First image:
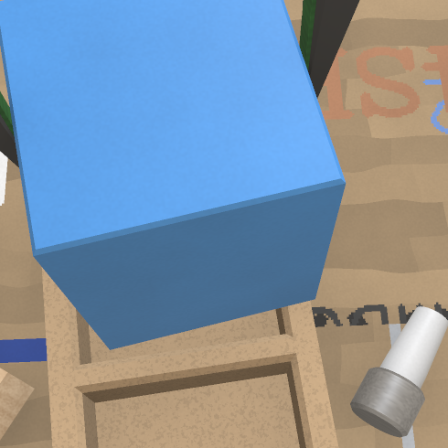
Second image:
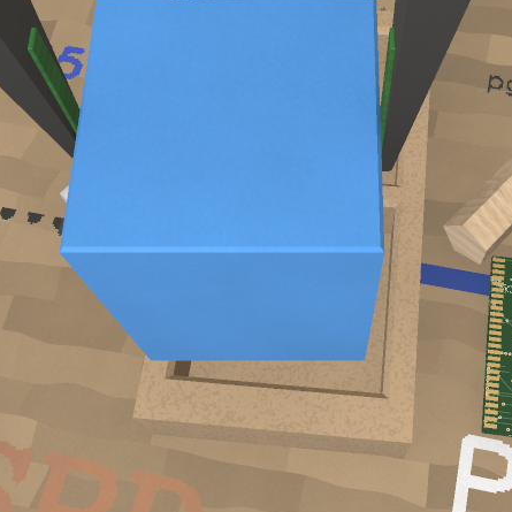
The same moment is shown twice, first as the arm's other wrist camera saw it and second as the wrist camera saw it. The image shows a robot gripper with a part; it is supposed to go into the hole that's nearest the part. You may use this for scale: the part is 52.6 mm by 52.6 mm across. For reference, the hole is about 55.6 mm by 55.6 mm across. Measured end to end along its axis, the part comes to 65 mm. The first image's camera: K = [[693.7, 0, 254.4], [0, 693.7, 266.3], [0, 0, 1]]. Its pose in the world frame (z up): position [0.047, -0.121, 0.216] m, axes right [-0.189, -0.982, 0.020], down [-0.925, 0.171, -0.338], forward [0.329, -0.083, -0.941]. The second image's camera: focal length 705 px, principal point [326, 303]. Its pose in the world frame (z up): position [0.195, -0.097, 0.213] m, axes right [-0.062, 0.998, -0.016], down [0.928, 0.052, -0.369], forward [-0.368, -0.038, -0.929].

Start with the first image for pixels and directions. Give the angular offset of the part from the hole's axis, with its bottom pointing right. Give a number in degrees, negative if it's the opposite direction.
1
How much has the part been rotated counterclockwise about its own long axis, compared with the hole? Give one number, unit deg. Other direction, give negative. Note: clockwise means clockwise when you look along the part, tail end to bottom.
5
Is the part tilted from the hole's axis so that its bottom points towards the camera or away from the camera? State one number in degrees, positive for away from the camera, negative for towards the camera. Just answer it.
-1
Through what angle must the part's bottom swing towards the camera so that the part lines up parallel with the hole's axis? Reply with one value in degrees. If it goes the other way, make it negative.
-1
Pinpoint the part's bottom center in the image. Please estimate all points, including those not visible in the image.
[191, 231]
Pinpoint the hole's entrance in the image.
[171, 251]
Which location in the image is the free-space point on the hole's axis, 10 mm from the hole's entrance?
[167, 238]
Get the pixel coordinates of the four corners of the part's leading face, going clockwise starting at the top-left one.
[79, 169], [260, 129], [311, 298], [112, 347]
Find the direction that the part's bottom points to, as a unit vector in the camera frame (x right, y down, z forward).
[0.00, 0.35, 0.94]
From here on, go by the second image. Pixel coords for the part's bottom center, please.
[261, 263]
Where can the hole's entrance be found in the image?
[288, 285]
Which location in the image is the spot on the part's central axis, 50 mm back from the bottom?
[239, 158]
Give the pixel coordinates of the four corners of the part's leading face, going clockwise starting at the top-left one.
[170, 177], [358, 177], [361, 358], [154, 358]
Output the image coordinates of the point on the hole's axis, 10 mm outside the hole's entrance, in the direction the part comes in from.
[286, 270]
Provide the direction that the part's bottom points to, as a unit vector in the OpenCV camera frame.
[0.00, 0.35, 0.94]
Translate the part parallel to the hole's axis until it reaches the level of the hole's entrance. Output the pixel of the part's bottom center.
[266, 282]
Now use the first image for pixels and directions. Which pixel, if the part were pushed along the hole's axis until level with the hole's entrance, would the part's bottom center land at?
[194, 248]
